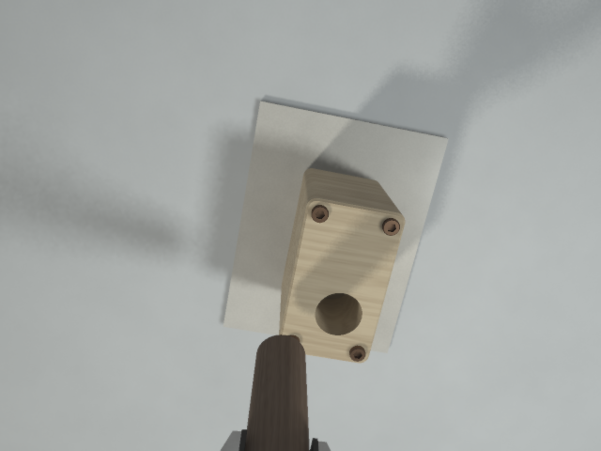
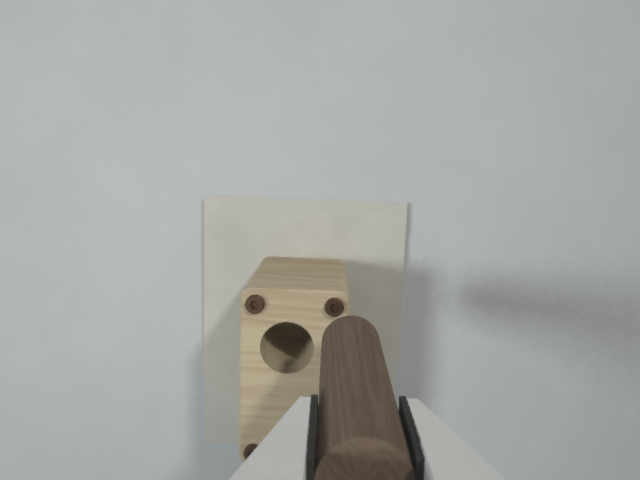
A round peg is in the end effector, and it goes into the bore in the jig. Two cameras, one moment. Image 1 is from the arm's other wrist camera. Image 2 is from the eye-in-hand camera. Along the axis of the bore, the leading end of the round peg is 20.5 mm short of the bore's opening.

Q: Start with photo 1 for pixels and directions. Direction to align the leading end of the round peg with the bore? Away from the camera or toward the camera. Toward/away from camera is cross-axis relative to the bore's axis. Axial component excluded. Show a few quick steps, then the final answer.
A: Photo 1: tip at [280, 356], bore at [338, 314]
Photo 2: tip at [350, 343], bore at [286, 348]
Let g be the gap along the axis, d the offset away from photo 1's camera, and s the offset to the right in photo 1
s ≈ -23.5 mm
In photo 1 it looks 11.4 mm out along the axis: 0.49 g + 0.87 d + 0.1 s = 11.4
In photo 2 it looks -5.7 mm out along the axis: 0.37 g - 0.84 d + 0.4 s = -5.7
Solving: g = 20.1 mm, d = 4.5 mm
Answer: Toward
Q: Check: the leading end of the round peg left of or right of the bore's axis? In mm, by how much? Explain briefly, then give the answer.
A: Tip at [280, 356], bore at [338, 314]
Gap along the axis ≈ 20.5 mm
Pushed straight in, it lands at [282, 328]
Its miss has a component of 57.4 px left
Scale that way ≈ 2.44 px/mm
Offset = 57.4 / 2.44 = 23.5 mm
Answer: Left, 23.5 mm
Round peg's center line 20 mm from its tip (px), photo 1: [279, 390]
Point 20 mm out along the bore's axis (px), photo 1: [343, 340]
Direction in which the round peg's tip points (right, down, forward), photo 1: [-0.02, -0.31, 0.95]
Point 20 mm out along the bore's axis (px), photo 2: [281, 371]
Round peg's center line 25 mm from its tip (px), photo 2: [354, 377]
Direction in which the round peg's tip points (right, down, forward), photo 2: [0.02, -0.16, 0.99]
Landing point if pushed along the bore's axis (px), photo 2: [348, 322]
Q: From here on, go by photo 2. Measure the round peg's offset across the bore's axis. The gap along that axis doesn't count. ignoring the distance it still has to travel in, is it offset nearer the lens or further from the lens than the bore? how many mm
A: nearer the lens, 11.2 mm
